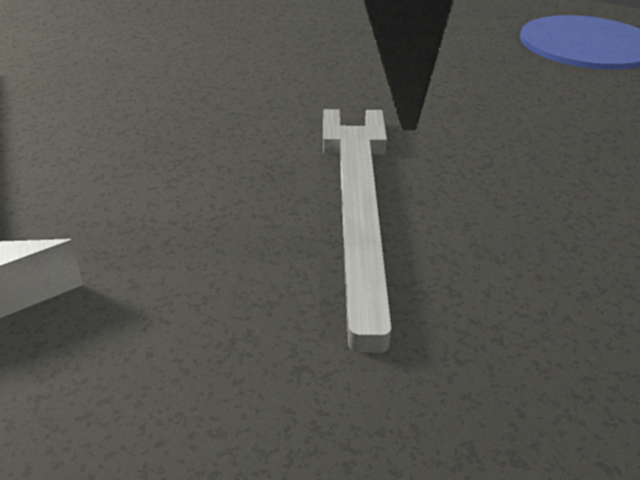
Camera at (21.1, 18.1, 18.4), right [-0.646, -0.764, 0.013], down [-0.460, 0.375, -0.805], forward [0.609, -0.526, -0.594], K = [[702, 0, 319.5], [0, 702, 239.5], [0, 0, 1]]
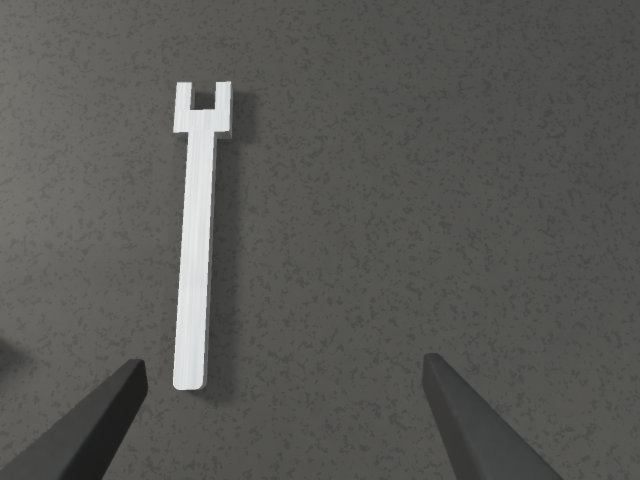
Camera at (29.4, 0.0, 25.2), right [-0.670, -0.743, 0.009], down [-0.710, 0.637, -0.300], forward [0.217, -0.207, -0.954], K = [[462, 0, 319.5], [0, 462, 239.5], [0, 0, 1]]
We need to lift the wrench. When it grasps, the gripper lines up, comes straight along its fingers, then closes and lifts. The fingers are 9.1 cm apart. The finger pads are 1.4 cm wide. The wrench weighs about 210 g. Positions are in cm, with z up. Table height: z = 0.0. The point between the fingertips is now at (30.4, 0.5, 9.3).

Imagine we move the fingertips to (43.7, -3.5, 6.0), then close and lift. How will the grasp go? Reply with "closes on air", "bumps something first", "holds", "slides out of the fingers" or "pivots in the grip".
closes on air

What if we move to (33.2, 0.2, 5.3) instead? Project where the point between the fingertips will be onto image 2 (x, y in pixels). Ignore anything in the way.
(254, 319)

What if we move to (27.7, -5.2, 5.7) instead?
(437, 330)

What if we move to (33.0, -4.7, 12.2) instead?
(352, 184)

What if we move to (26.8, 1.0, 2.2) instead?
(338, 444)

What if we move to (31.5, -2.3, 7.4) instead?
(325, 302)

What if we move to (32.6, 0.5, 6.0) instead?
(255, 333)
